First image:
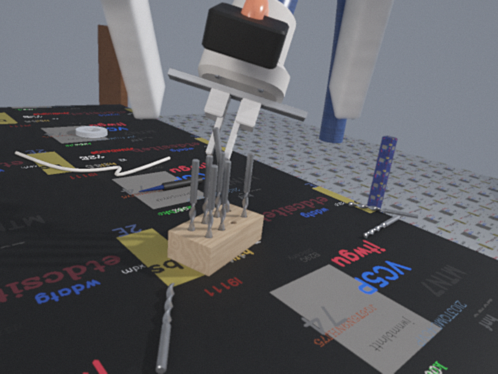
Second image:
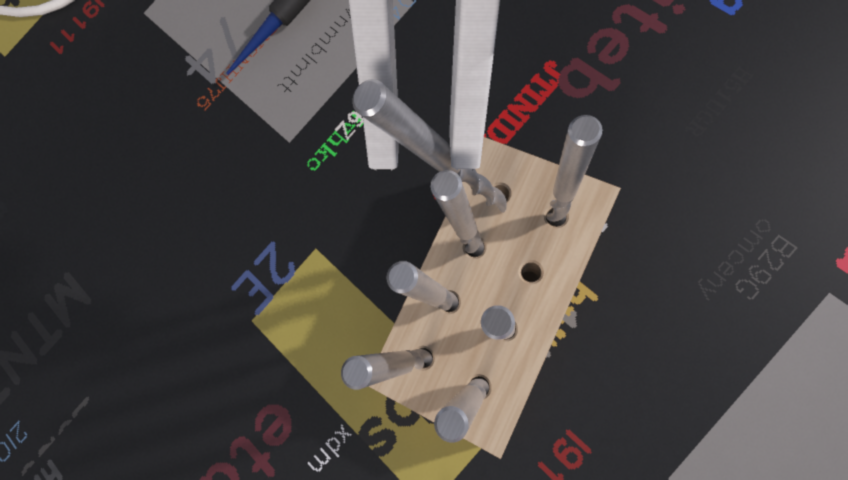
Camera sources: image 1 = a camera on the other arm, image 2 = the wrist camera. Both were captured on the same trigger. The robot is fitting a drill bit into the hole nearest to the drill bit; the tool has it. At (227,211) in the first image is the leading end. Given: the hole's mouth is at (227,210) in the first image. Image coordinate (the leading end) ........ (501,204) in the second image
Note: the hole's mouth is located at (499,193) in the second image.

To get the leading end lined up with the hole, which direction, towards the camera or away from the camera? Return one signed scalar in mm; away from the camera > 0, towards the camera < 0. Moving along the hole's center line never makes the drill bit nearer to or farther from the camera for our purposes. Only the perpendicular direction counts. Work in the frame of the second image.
3
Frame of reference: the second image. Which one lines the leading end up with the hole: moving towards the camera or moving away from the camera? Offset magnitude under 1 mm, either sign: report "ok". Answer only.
Away
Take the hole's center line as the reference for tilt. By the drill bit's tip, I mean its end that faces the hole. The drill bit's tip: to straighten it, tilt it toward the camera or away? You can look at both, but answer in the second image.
Toward, by 2.6°.
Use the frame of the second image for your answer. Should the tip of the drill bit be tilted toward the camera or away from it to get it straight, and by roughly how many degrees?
Toward the camera, 2.6°
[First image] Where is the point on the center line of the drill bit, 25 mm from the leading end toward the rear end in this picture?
(223,183)
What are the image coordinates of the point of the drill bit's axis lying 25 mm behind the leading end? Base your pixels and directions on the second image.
(473,182)
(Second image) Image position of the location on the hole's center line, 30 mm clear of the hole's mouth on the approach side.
(494,151)
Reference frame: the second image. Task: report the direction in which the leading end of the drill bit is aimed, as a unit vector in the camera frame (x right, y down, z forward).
[0.39, 0.11, 0.92]
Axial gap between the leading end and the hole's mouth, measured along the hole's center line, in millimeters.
0 mm
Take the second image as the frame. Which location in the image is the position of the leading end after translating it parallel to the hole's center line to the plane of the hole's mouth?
(501,204)
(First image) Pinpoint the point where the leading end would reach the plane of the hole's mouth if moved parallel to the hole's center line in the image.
(227,212)
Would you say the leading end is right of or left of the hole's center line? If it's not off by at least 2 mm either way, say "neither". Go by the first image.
neither
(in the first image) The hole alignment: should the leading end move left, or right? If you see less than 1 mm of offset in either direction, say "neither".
neither
